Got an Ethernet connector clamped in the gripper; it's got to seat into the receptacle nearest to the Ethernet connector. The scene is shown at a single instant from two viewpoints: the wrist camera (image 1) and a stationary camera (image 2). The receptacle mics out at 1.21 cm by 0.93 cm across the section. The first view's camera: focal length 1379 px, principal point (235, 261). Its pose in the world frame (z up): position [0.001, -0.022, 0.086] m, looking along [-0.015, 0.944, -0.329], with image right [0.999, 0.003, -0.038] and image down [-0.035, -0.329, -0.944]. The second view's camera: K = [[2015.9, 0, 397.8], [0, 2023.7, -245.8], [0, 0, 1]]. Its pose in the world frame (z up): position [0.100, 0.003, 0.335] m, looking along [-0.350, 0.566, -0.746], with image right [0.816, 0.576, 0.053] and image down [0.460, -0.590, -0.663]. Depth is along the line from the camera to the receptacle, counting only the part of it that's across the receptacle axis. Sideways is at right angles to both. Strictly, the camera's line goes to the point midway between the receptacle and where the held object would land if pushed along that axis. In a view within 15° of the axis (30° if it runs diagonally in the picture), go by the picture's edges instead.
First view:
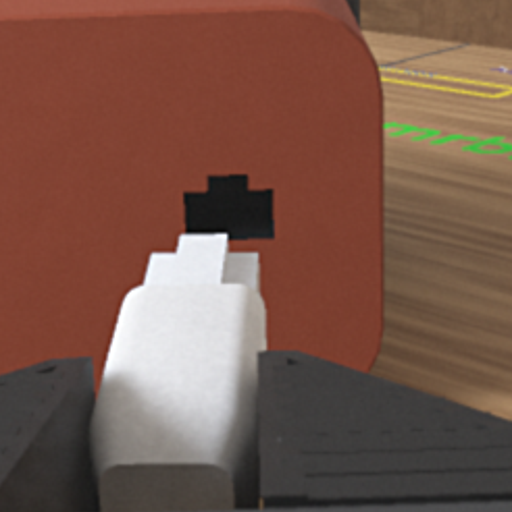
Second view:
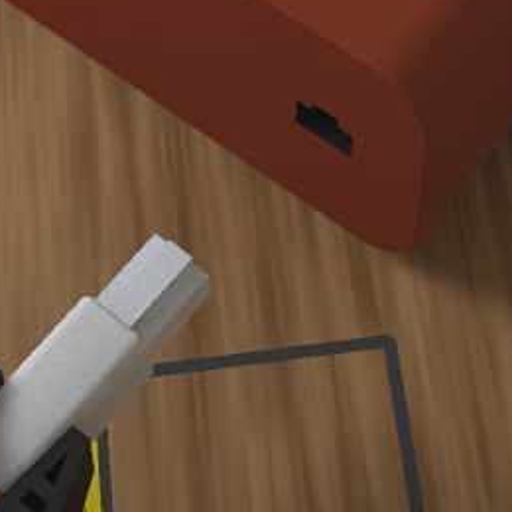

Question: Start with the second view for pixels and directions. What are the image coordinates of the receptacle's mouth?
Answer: (323, 129)
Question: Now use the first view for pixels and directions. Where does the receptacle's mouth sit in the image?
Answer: (229, 215)
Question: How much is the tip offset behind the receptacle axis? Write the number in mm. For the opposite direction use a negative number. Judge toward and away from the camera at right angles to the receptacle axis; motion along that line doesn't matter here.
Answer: -3.5
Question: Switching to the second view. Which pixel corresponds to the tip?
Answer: (184, 262)
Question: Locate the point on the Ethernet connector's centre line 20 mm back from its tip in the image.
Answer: (99, 356)
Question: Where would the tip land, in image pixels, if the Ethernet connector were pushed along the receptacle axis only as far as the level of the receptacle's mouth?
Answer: (314, 111)
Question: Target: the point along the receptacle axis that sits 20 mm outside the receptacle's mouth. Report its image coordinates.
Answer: (252, 212)
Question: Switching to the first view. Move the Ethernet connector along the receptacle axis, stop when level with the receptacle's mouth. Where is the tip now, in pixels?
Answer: (212, 189)
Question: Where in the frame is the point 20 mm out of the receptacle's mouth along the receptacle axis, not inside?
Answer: (228, 264)
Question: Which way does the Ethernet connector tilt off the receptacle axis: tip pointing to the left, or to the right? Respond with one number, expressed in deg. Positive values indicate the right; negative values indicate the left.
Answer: 2.4
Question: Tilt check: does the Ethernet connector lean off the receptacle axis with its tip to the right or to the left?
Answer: right
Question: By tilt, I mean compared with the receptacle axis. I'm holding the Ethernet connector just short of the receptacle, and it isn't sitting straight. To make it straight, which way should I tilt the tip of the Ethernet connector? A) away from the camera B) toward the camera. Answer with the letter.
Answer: A
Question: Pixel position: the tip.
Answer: (206, 279)
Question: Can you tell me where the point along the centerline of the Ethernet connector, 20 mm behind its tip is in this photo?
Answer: (192, 367)
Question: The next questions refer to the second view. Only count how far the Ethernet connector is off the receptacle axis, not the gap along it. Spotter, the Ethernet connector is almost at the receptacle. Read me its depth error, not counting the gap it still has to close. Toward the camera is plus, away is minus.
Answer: +2.8 mm
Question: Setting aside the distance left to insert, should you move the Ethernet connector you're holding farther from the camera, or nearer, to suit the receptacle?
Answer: Farther
